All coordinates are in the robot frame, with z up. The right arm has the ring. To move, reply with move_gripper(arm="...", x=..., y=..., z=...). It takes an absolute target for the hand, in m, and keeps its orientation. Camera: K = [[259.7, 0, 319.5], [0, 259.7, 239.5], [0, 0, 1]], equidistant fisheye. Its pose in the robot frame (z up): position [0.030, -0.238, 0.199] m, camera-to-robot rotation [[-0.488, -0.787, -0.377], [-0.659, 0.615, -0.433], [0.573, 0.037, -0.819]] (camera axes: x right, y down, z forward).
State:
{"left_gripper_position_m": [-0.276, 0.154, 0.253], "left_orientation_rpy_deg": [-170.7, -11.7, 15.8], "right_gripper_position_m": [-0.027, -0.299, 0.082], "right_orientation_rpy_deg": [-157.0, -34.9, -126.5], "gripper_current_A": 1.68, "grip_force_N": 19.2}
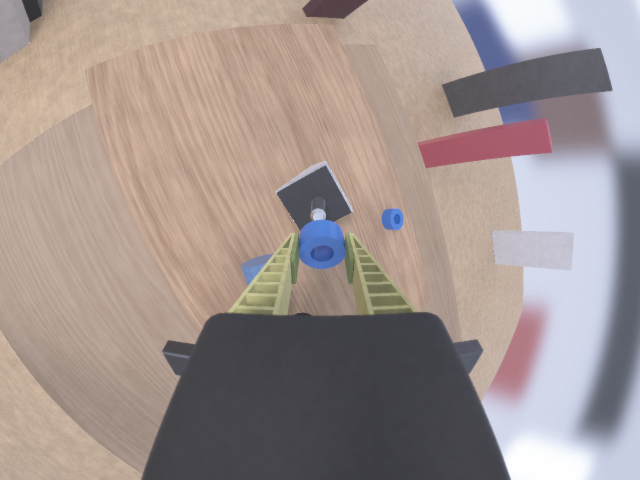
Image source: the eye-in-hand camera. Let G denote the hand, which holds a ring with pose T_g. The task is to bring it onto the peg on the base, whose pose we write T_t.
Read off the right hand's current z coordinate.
0.082
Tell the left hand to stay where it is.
move_gripper(arm="left", x=-0.276, y=0.154, z=0.253)
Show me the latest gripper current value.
1.68 A
